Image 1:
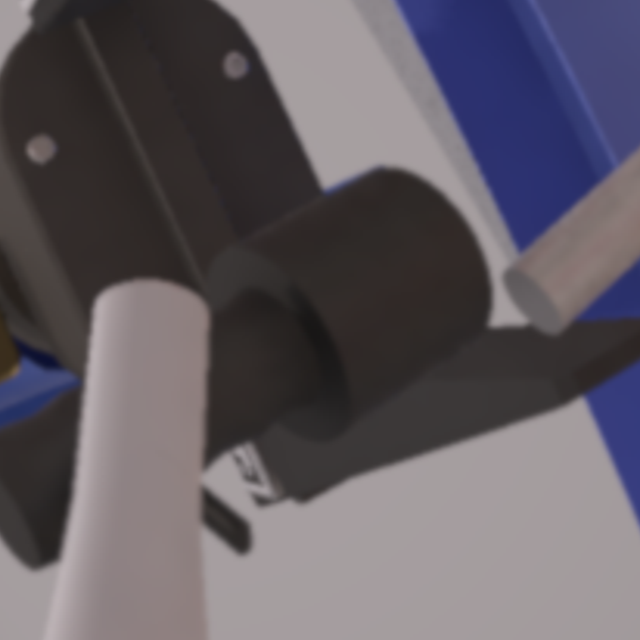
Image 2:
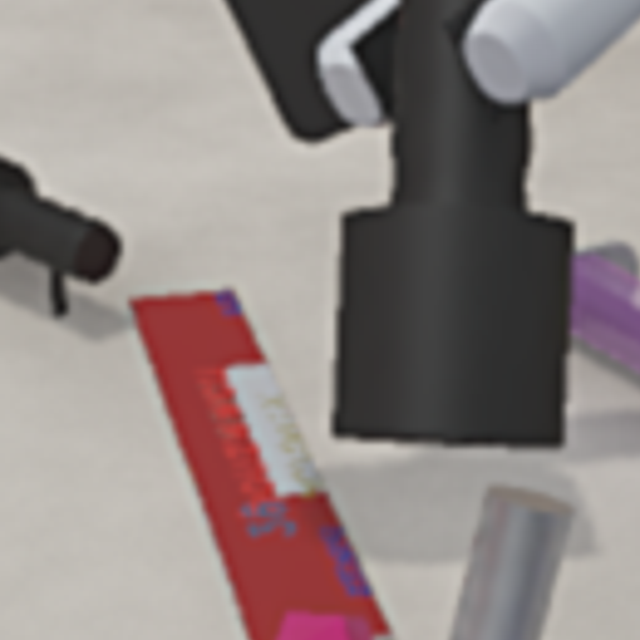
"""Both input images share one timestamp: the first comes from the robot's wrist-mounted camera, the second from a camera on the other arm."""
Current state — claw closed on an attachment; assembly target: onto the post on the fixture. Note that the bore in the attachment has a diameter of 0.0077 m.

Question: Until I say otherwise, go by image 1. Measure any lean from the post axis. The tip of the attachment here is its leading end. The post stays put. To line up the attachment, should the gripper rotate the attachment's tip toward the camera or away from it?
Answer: Rotate the tip 15° toward the camera.
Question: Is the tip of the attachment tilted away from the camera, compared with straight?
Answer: Yes
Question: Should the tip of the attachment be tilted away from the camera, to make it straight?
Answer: No
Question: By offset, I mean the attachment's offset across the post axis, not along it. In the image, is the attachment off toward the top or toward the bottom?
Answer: Top
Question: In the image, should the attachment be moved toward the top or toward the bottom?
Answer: Bottom
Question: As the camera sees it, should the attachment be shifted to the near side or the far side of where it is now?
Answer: the near side
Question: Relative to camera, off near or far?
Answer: Far
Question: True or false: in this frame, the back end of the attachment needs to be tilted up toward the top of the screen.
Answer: False
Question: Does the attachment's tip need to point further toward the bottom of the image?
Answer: No
